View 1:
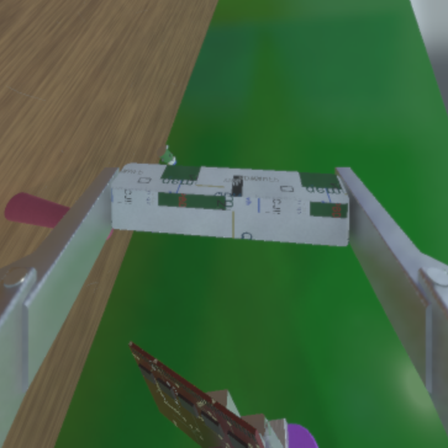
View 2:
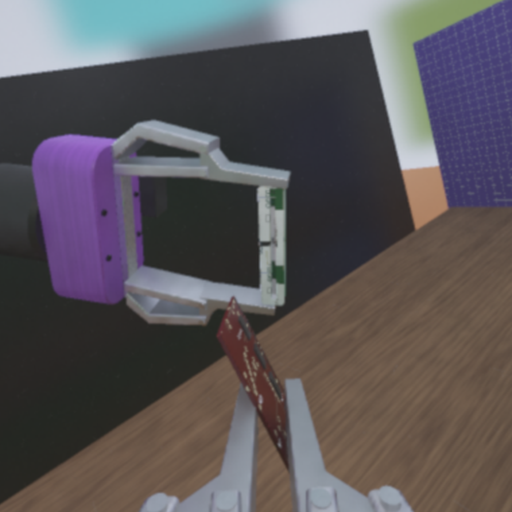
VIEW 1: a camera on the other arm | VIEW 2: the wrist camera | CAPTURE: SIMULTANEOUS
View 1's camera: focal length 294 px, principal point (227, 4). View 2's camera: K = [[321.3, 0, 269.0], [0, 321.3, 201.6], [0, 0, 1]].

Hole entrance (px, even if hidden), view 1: (224, 218)
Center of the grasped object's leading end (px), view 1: (182, 379)
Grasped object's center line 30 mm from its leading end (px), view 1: (206, 432)
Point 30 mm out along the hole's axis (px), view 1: (224, 288)
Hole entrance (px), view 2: (273, 251)
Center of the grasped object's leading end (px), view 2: (270, 367)
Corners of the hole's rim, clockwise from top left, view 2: (269, 197), (274, 197), (276, 299), (271, 299)
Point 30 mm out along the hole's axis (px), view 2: (269, 275)
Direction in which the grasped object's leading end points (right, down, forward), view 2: [-0.01, 0.00, 1.00]
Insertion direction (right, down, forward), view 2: [0.08, -0.33, 0.94]
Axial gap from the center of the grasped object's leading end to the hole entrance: 78 mm
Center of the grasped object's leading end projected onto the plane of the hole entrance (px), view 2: (279, 276)
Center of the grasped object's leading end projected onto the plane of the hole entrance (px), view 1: (179, 207)
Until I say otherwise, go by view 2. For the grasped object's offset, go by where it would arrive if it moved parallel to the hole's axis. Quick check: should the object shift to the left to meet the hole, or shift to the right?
It should shift to the left.
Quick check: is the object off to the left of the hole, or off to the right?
It's off to the right.
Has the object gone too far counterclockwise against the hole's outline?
Yes
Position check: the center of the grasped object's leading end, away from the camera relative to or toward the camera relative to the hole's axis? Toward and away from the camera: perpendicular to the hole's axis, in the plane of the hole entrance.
Away
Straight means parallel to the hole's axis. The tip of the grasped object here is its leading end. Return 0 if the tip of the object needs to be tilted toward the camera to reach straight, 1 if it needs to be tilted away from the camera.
0
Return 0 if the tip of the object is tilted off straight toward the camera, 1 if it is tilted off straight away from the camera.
1
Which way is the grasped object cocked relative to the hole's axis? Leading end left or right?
Left
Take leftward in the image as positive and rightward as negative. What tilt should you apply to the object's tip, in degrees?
-3°
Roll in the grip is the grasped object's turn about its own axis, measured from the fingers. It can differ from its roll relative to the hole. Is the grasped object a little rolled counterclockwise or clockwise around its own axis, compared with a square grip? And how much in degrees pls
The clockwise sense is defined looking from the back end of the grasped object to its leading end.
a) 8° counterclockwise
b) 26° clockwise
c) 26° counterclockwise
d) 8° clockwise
c
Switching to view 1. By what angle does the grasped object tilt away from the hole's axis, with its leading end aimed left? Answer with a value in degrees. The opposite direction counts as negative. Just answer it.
20
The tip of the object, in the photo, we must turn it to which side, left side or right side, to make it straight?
right
